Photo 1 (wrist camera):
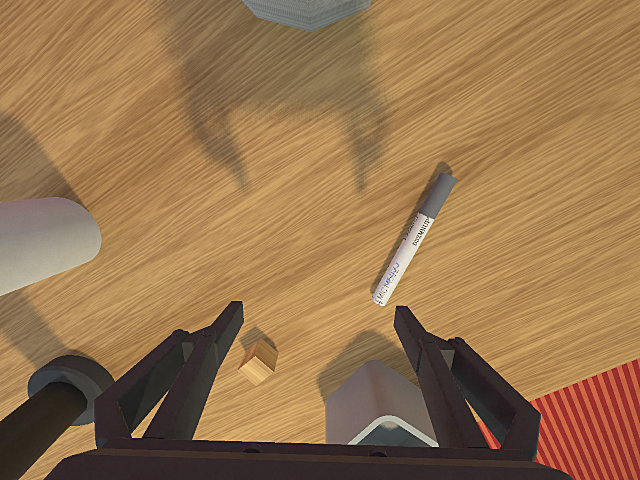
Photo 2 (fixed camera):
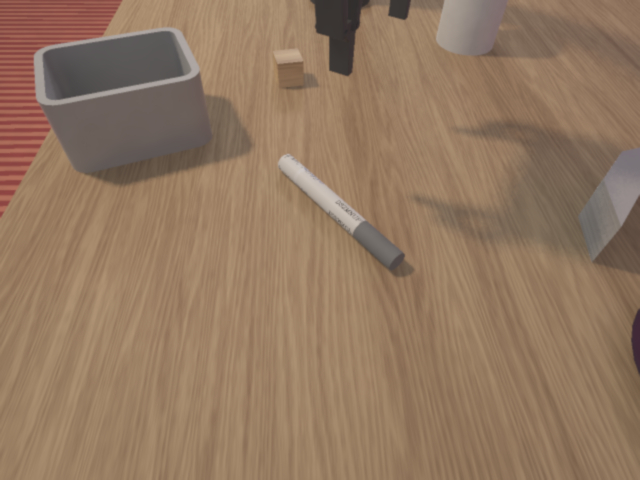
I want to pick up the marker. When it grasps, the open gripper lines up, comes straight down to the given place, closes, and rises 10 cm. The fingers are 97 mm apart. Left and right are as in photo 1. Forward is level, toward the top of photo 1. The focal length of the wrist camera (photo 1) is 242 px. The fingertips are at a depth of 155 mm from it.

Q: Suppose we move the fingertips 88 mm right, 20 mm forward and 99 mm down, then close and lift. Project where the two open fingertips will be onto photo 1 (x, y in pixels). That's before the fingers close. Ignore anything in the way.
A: [359, 239] and [456, 242]

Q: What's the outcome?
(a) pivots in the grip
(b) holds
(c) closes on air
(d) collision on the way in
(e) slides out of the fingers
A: b

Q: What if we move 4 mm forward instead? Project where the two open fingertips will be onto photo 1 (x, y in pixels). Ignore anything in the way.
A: [242, 306] and [395, 310]

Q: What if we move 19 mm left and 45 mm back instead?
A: [222, 369] and [361, 373]

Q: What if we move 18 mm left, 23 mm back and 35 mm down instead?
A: [237, 312] and [357, 315]

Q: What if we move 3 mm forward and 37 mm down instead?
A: [257, 282] and [381, 286]
